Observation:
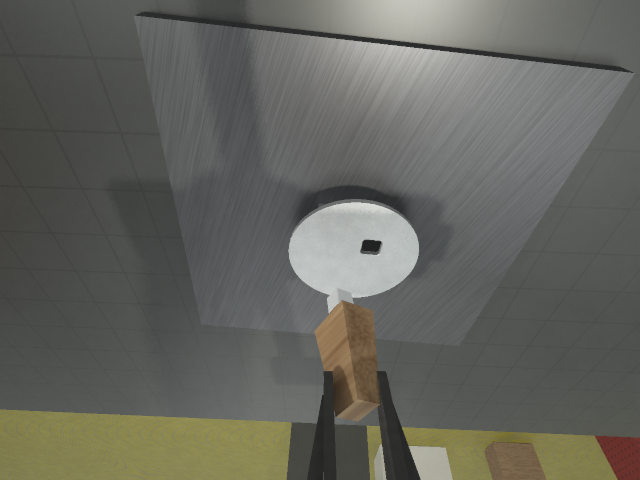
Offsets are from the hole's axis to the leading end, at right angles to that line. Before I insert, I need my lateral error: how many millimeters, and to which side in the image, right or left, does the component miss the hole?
14.4 mm, left
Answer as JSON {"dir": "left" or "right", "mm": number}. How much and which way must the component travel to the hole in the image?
{"dir": "right", "mm": 14.4}
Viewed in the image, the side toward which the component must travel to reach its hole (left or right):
Right
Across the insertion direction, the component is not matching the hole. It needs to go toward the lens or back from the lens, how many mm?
Toward the lens, 9.5 mm.
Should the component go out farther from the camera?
No
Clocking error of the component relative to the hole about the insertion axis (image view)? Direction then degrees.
CW 25.0 deg
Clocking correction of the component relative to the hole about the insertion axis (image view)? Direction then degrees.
CCW 25.0 deg
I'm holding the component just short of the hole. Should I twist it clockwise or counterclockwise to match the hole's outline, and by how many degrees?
Counterclockwise, 25.0 degrees.
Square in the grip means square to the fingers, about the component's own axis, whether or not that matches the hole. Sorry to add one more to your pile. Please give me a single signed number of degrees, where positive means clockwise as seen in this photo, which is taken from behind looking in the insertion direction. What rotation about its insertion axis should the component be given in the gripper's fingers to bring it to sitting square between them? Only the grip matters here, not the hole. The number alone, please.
-30.4
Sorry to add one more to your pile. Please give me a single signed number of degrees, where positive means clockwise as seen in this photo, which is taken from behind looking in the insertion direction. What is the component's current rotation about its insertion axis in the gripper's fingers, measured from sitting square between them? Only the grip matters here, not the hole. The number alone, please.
30.4
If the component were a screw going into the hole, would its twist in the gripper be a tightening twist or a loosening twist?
It would be a tightening twist of 30.4 degrees.
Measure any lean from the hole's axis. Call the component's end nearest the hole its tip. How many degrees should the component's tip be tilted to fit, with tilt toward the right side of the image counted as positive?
6.6°
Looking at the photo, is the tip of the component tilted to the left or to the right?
To the left.
